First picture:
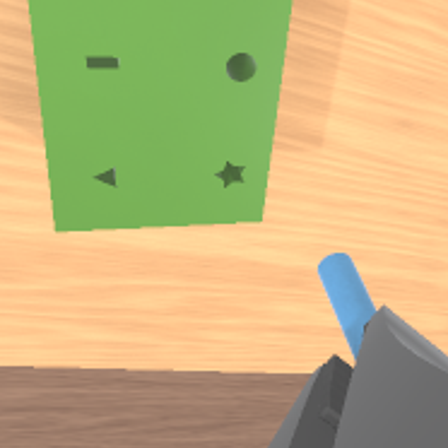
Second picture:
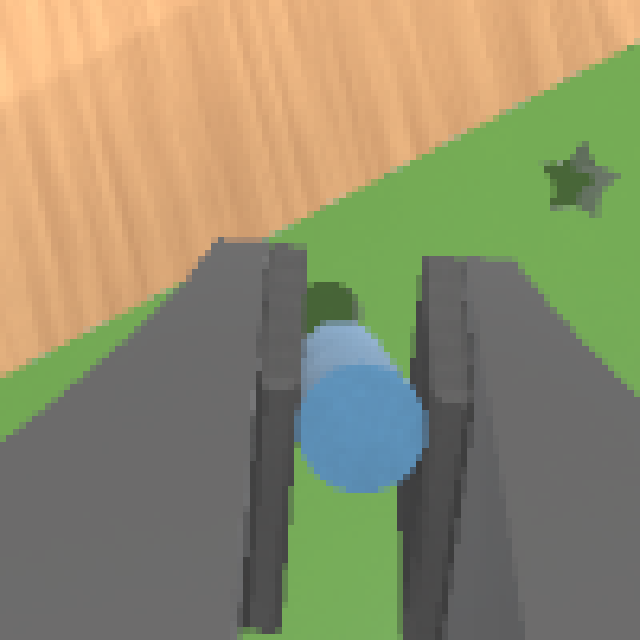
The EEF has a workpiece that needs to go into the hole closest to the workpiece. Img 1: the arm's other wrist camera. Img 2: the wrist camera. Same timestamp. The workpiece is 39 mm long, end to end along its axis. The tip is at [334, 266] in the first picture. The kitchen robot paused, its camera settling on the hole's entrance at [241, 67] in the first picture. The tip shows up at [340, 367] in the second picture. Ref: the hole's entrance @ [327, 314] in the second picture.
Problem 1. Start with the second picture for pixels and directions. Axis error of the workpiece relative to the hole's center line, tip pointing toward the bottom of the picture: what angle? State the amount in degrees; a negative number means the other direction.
0.0
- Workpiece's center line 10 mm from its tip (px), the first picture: [352, 305]
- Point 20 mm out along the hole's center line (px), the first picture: [259, 107]
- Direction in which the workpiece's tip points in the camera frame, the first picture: [-0.32, -0.68, 0.66]
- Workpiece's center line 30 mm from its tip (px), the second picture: [355, 410]
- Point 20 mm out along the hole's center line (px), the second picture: [331, 324]
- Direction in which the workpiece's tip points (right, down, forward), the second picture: [0.02, 0.05, 1.00]
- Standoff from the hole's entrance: 77.2 mm
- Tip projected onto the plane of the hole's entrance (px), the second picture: [321, 313]
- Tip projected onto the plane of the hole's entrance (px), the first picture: [243, 65]
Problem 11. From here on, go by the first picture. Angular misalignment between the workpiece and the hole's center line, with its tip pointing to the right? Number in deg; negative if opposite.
0.0
